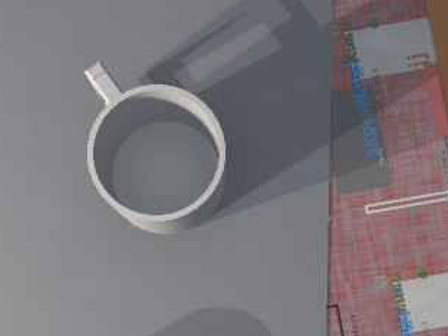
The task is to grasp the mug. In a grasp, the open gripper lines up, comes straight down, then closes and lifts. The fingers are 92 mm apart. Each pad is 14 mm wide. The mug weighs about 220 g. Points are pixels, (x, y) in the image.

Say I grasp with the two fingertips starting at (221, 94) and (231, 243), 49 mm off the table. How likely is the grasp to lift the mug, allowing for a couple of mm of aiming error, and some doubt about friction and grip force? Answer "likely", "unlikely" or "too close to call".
unlikely
